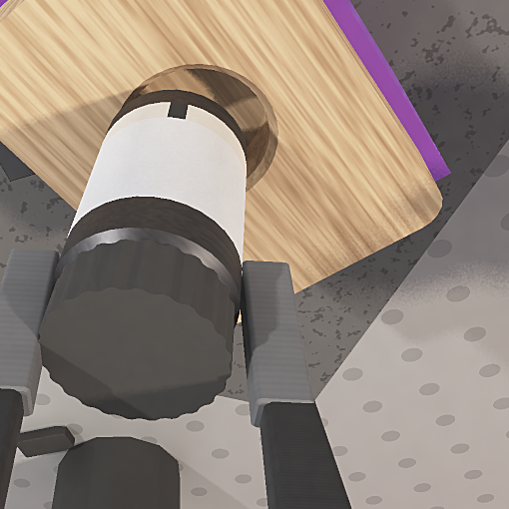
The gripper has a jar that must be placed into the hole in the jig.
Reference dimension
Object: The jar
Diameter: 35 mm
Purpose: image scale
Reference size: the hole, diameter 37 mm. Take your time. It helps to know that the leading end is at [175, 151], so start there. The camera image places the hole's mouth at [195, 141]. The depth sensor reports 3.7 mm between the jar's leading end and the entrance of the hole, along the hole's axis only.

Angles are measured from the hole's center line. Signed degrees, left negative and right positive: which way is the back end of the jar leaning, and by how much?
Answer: -6°

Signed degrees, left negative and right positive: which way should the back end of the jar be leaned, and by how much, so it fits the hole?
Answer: +6°

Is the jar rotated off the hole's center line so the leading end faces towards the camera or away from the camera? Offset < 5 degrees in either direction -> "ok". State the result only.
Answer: ok
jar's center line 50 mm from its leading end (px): [148, 288]
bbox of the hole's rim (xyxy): [122, 72, 269, 201]
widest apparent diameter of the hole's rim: 148 px
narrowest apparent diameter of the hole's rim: 129 px
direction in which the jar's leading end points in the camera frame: [0.12, -0.64, 0.76]
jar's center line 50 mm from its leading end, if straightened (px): [174, 290]
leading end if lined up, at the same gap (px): [196, 149]
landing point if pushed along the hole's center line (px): [176, 143]
